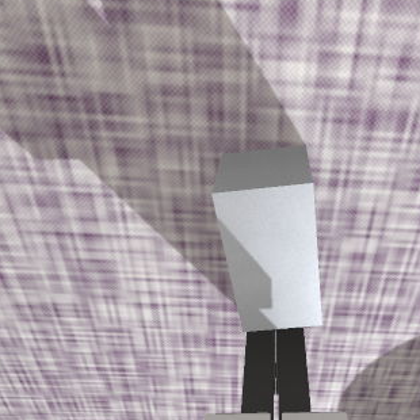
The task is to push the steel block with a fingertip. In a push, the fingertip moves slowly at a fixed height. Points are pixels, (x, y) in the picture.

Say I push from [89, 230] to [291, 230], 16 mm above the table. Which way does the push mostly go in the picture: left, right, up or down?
right

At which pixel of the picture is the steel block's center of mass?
[273, 241]

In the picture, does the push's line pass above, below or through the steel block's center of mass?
Above it

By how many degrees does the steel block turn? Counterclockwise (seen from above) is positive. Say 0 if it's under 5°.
-41
